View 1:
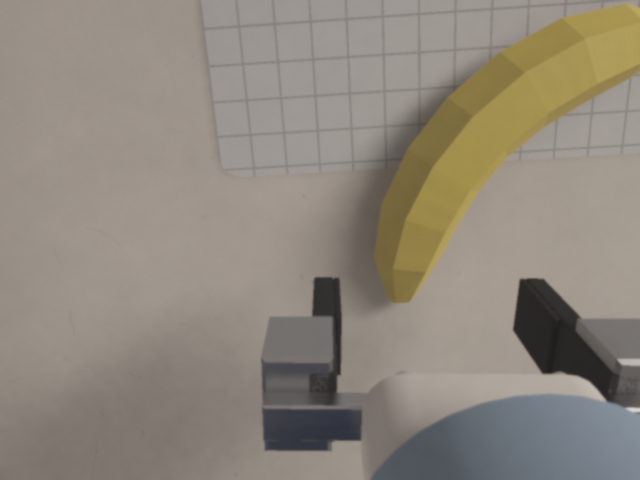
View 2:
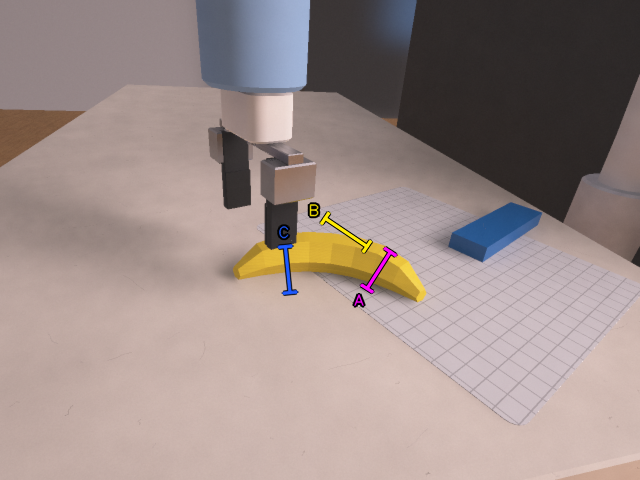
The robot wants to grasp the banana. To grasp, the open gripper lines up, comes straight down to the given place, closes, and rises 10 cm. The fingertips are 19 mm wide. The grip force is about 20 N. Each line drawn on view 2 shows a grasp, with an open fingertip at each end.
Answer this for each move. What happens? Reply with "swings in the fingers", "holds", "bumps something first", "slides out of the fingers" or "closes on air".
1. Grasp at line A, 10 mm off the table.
holds
